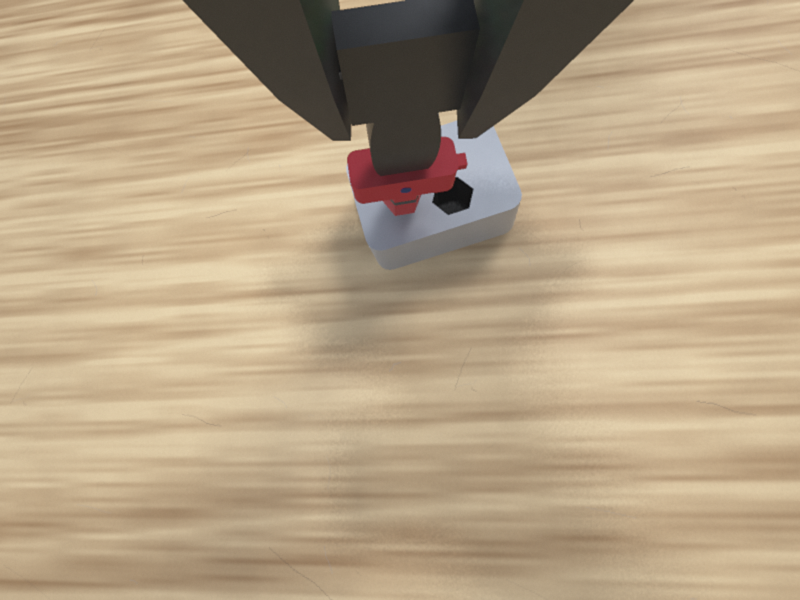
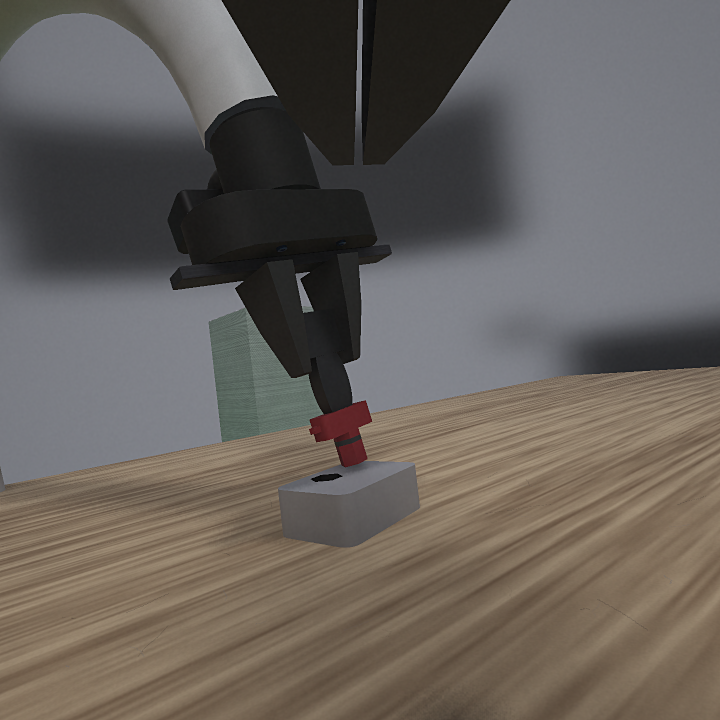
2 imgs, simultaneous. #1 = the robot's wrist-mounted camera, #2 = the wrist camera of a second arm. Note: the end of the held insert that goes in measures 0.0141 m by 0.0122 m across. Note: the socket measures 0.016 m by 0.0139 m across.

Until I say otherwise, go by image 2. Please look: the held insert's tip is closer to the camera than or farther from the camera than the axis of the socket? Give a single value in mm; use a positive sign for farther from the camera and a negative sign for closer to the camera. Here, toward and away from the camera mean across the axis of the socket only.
+12
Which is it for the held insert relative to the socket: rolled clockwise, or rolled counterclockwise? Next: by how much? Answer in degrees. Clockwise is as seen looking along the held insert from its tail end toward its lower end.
clockwise, 7°
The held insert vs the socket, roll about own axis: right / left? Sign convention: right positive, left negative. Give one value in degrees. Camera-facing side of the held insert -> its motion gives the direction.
-7
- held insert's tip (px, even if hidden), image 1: [402, 199]
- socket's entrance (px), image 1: [452, 195]
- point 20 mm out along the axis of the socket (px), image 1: [451, 163]
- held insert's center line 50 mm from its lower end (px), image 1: [403, 116]
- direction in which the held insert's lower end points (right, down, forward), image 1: [0.00, 0.15, 0.99]
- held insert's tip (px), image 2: [354, 462]
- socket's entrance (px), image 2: [326, 477]
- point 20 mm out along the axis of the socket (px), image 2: [321, 435]
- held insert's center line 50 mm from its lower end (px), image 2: [325, 366]
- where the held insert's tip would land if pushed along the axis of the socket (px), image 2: [355, 468]
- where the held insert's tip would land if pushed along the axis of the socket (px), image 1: [403, 203]
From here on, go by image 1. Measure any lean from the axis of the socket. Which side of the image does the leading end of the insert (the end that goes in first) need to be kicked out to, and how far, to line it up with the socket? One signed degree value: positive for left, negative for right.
-7°
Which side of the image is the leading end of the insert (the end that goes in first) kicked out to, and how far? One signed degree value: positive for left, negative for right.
7°
